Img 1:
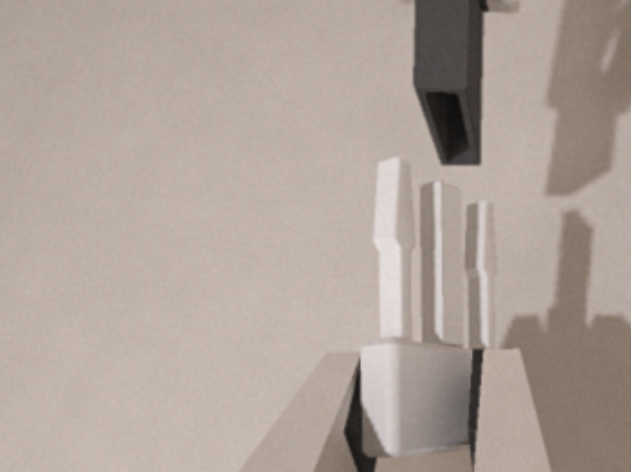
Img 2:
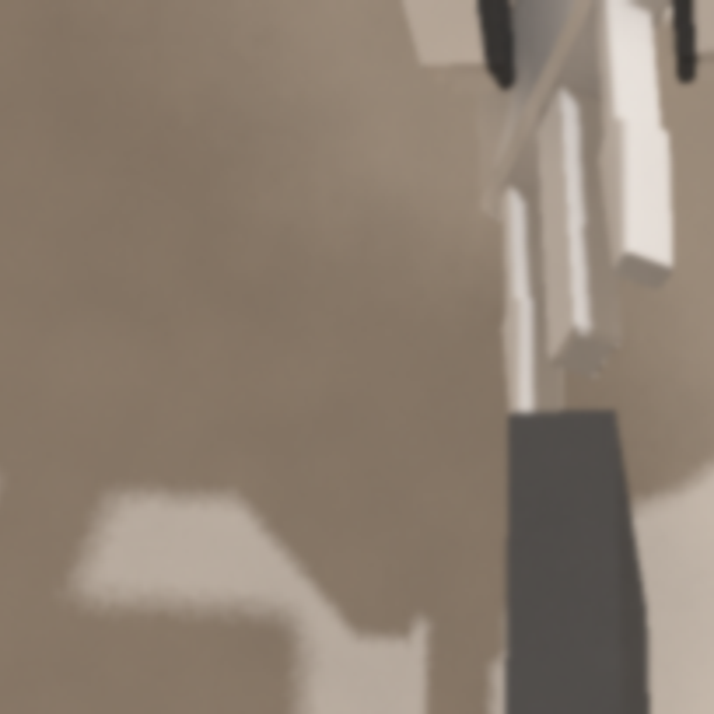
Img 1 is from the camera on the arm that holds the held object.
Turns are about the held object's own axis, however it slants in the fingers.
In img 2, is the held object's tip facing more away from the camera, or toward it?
Toward
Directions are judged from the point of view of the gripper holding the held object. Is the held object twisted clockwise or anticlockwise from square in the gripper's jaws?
Anticlockwise
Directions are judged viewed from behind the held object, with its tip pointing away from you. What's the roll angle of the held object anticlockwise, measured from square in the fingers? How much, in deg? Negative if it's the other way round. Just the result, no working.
31
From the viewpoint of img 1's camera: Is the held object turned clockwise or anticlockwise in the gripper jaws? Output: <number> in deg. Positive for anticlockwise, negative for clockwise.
31
